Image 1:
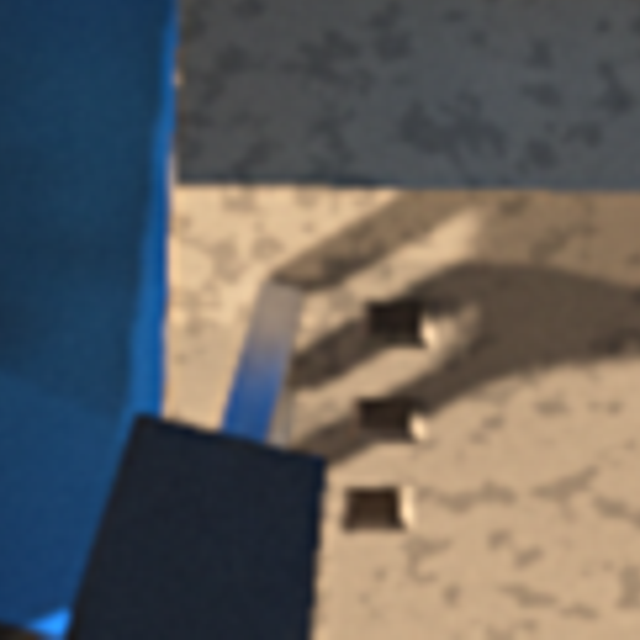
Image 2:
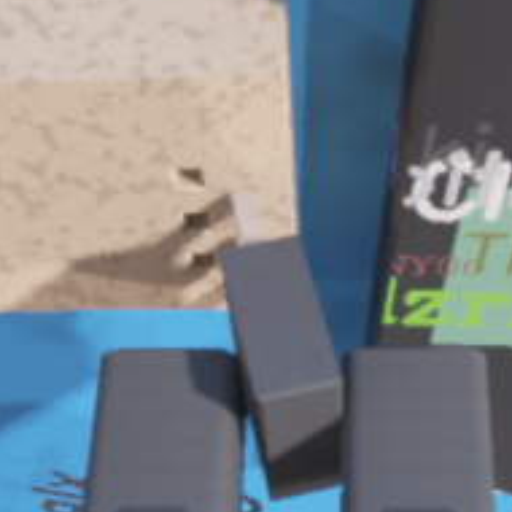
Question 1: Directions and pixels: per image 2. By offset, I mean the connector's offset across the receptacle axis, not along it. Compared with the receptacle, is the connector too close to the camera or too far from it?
Too far
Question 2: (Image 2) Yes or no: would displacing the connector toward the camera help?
Yes
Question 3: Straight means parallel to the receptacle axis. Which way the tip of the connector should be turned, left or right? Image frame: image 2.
It should be turned to the right.
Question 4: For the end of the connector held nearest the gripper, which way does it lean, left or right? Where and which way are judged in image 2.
right
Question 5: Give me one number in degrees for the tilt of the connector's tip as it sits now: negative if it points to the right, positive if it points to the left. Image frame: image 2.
+14°
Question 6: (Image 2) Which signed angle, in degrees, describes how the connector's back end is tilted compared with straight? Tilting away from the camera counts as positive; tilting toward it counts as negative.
-2°
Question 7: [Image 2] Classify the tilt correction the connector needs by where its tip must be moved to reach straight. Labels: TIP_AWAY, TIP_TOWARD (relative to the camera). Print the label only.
TIP_TOWARD
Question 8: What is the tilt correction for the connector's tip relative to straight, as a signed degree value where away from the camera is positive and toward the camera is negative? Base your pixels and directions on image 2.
-2°
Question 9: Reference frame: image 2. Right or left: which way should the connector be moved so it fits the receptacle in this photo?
left
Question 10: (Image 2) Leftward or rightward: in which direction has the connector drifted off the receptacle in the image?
Rightward
